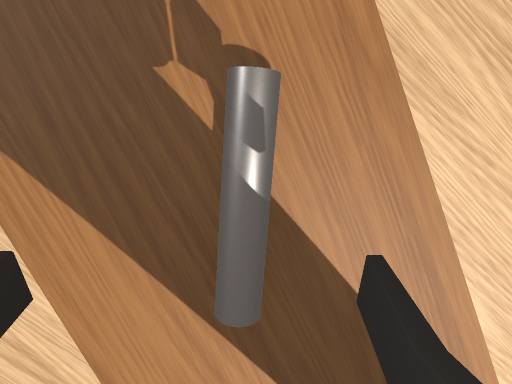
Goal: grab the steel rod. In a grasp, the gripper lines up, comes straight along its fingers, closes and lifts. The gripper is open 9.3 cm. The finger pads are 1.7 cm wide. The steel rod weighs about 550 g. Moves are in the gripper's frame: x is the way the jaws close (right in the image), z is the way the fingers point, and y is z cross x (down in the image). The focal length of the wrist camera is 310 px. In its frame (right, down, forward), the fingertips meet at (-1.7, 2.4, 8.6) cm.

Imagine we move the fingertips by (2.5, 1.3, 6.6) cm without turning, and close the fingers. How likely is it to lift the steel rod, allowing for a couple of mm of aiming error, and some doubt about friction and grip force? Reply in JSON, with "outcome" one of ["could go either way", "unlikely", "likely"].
{"outcome": "unlikely"}

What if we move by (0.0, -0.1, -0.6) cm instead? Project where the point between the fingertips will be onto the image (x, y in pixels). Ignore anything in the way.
(188, 291)

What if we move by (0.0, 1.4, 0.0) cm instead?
(196, 315)

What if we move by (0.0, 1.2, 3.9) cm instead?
(212, 233)
